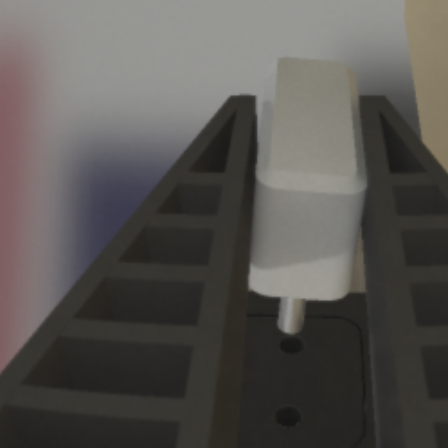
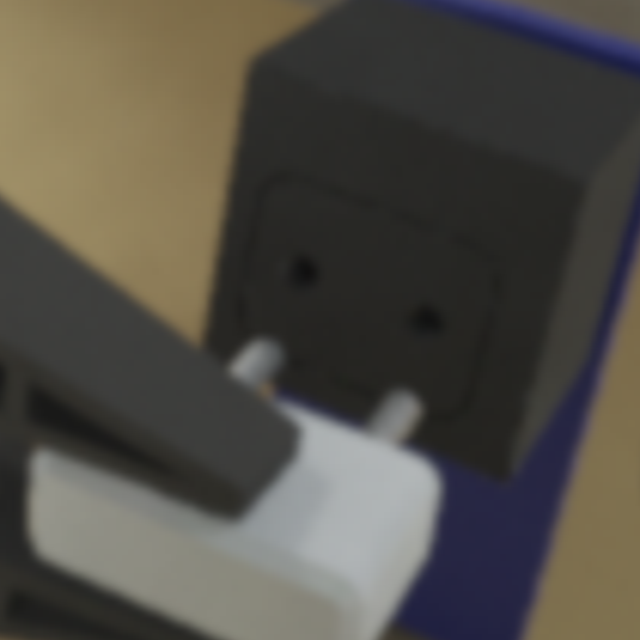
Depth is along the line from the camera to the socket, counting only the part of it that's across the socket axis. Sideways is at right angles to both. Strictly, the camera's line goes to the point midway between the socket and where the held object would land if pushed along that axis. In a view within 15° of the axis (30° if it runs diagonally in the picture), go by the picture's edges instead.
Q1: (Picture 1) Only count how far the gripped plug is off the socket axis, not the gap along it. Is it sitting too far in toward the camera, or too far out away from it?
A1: Too far out away from it

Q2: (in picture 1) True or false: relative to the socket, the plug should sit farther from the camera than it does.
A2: False

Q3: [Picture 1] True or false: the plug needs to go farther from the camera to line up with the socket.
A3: False

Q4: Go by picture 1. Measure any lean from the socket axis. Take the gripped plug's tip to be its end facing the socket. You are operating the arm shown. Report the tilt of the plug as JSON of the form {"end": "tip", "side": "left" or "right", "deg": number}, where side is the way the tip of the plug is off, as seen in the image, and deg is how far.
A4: {"end": "tip", "side": "left", "deg": 6}

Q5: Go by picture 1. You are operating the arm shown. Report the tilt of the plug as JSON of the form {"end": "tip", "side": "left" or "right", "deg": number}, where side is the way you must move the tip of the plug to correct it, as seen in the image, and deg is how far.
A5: {"end": "tip", "side": "right", "deg": 6}
